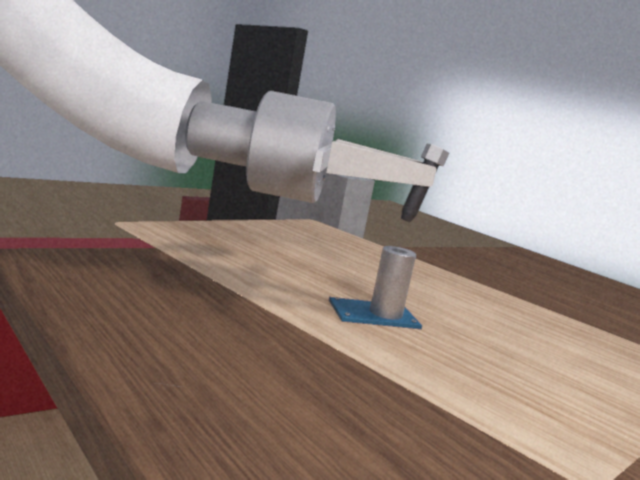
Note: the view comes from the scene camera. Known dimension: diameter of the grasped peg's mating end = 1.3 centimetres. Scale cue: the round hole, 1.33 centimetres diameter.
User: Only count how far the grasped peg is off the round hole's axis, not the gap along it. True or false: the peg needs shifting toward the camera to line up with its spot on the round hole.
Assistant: True
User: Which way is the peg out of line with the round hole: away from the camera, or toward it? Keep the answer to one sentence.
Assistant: It is out of line away from the camera.
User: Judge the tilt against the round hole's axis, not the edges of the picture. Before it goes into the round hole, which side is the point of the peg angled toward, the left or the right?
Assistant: It's angled toward the left.
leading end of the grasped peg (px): (405, 220)
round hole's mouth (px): (399, 250)
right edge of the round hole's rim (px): (407, 252)
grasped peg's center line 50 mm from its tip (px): (431, 163)
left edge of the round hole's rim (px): (391, 249)
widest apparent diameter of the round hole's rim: 17 px
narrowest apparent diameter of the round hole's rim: 4 px
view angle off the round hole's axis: 78 degrees
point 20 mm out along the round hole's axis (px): (404, 226)
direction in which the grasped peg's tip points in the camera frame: [-0.40, 0.91, 0.11]
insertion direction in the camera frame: [-0.18, 0.96, 0.21]
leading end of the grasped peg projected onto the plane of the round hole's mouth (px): (399, 246)
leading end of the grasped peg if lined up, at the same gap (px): (405, 224)
